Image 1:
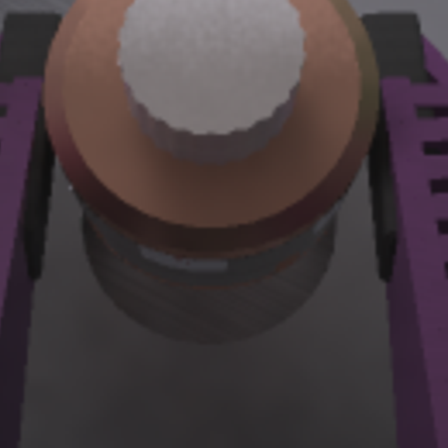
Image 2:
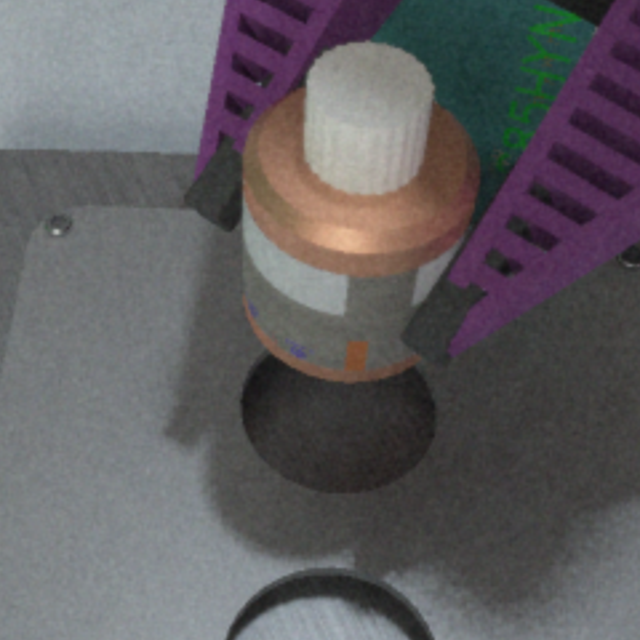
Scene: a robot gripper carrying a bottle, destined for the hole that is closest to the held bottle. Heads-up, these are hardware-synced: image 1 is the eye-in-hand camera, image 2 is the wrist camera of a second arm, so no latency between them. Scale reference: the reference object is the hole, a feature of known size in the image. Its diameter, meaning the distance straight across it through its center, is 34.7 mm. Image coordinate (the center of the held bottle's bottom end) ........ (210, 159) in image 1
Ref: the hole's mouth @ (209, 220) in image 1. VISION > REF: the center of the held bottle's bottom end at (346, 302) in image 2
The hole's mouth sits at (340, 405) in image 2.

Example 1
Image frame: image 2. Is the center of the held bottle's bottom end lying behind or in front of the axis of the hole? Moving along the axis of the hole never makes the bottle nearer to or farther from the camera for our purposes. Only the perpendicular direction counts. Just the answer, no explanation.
in front
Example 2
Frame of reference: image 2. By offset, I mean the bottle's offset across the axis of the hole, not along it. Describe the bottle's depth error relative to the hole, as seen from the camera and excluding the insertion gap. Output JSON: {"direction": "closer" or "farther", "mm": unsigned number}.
{"direction": "closer", "mm": 1}
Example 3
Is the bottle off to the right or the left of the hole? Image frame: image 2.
It's off to the left.
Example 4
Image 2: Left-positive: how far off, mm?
1 mm
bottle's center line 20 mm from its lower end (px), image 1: (211, 118)
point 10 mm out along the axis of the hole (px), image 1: (209, 208)
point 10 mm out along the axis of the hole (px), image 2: (343, 374)
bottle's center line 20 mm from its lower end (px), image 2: (355, 218)
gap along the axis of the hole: 33 mm
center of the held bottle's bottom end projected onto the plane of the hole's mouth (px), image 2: (333, 411)
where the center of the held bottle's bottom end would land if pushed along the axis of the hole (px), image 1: (210, 208)
